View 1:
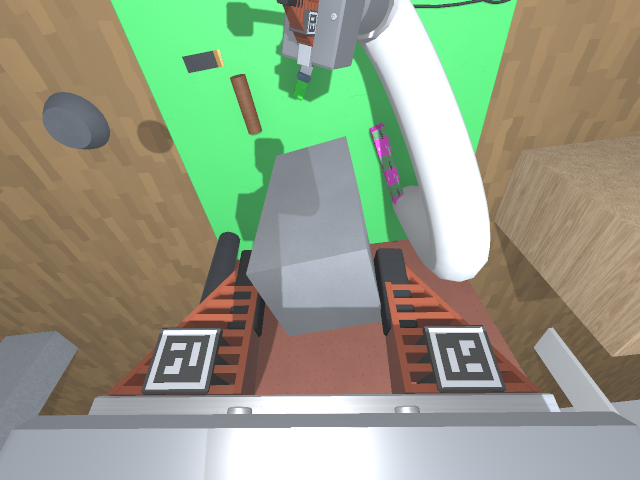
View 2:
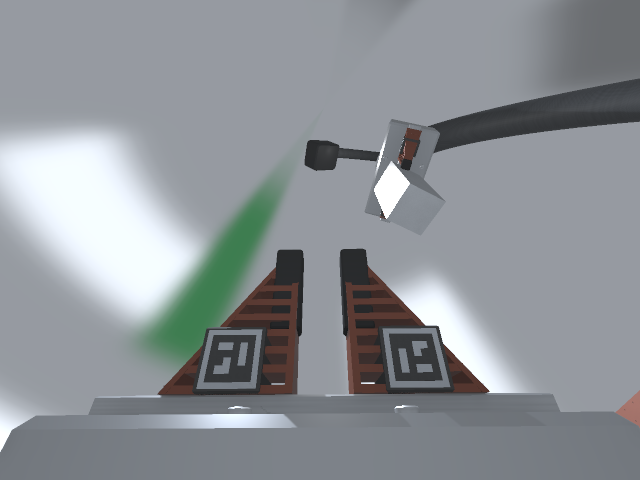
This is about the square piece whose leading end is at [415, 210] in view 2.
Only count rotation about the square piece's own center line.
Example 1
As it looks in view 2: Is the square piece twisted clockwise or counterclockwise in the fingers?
clockwise
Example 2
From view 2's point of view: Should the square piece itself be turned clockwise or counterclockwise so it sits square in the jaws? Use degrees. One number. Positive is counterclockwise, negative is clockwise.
16
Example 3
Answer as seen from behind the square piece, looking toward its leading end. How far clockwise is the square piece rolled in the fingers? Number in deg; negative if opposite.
-16
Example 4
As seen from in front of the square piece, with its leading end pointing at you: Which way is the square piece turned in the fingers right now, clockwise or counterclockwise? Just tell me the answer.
clockwise
